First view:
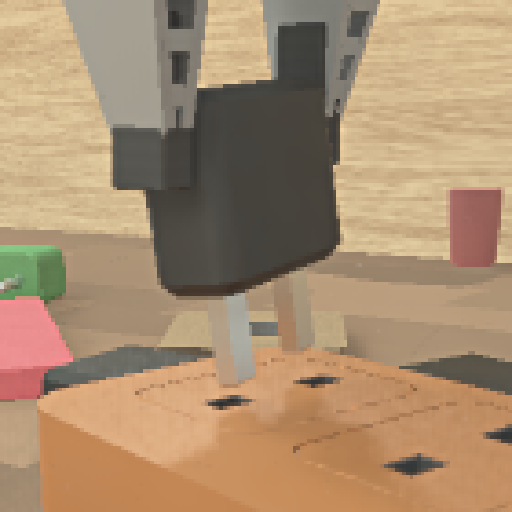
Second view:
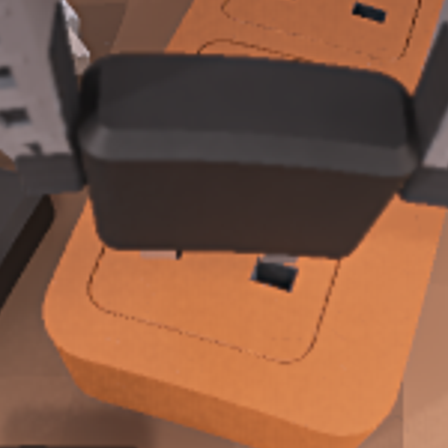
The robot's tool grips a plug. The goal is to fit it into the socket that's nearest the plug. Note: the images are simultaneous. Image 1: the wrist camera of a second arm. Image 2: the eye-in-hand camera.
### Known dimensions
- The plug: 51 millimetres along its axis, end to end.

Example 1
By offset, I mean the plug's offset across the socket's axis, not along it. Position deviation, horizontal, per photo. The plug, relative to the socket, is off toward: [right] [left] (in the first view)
Left

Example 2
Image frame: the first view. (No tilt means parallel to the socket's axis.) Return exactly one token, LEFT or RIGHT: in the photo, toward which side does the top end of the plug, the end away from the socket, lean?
LEFT

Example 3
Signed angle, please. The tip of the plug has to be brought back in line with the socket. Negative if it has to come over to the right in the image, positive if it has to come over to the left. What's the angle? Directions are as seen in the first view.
7°
